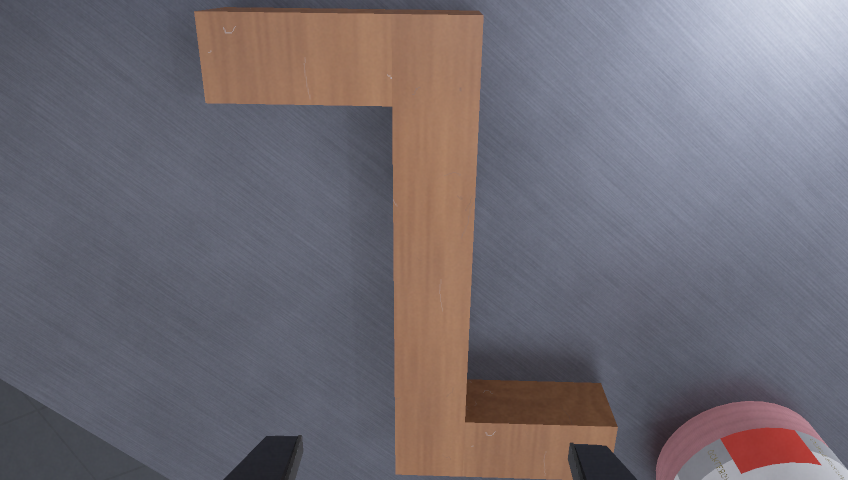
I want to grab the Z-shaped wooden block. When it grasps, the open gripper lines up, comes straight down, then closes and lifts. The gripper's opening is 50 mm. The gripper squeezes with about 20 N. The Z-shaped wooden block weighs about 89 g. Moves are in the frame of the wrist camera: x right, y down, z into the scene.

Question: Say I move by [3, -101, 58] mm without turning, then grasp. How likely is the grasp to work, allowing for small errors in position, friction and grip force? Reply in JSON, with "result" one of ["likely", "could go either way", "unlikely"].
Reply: {"result": "unlikely"}

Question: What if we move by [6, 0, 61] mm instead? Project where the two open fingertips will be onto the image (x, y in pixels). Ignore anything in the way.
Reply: [363, 373] and [538, 378]

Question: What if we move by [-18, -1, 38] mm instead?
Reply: [260, 388] and [460, 394]

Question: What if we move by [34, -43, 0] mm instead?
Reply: [483, 218] and [750, 223]

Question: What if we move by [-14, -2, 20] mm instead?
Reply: [256, 405] and [482, 412]
